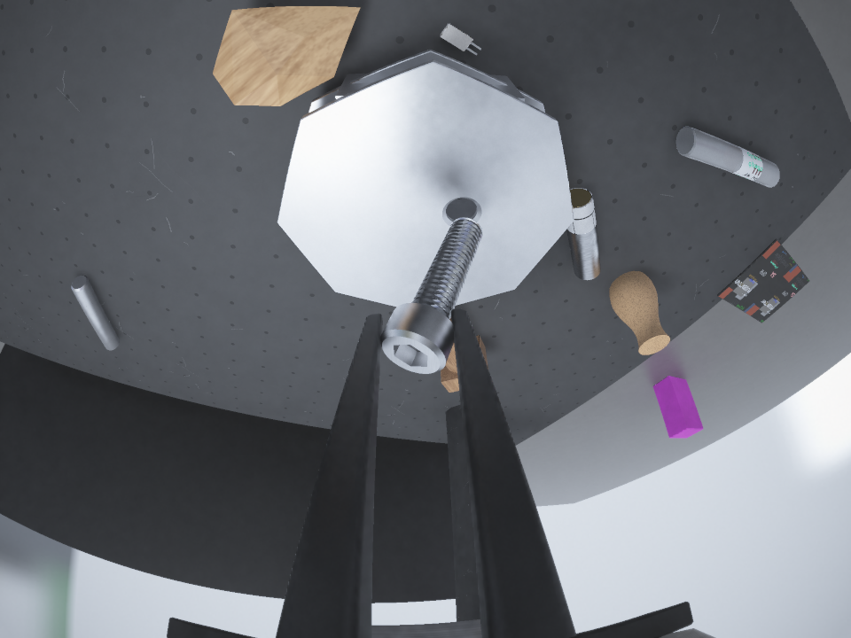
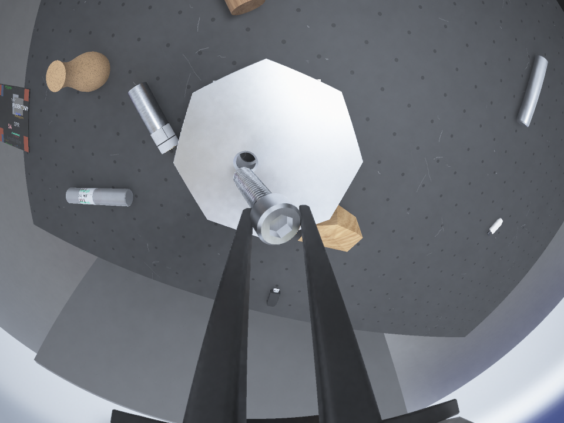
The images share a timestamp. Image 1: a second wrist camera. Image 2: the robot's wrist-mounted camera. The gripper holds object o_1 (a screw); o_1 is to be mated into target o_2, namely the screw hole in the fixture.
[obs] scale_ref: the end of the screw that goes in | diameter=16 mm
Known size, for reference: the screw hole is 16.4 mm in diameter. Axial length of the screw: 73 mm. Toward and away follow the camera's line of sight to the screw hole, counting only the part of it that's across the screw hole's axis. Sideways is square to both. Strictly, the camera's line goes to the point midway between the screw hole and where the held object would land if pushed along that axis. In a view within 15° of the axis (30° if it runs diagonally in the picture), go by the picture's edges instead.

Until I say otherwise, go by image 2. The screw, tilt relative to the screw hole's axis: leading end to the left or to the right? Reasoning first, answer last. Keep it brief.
Leading end at [243, 176]
50 mm back along its center line: [265, 206]
If it were straight, that would be at [232, 210]
The difference has a component of 30.4 px to the right
At about 1.74 px/mm, that's 30.4 / 1.74 = 17.5 mm
Its tail end leans asin(17.5 / 50) = 20° that way, so its leading end points to the left
=> Left

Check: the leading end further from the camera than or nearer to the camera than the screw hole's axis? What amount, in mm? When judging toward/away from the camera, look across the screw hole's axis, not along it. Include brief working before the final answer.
Image 2: leading end at [243, 176], screw hole at [245, 162]
Image 1: leading end at [467, 230], screw hole at [462, 213]
Let g be the gap along the axis, d the offset away from image 2's camera, and s the offset to the right in image 2
s ≈ 1.5 mm
In image 2 it looks 10.4 mm out along the axis: 0.35 g + 0.94 d - 0.01 s = 10.4
In image 1 it looks 8.2 mm out along the axis: 0.6 g - 0.67 d - 0.43 s = 8.2
Solving: g = 19.2 mm, d = 3.9 mm
=> 3.9 mm further

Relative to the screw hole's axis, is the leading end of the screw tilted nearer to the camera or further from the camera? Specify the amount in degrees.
8 degrees further
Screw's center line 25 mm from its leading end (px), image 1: [451, 265]
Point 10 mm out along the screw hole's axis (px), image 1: [464, 225]
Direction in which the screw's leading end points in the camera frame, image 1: [0.34, -0.74, 0.58]
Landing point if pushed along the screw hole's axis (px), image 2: [245, 167]
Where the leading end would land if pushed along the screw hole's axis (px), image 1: [462, 206]

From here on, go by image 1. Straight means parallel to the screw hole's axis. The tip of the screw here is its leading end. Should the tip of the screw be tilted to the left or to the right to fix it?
The tip should be tilted to the left.

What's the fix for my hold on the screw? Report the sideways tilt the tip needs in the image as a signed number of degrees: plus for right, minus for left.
-21°
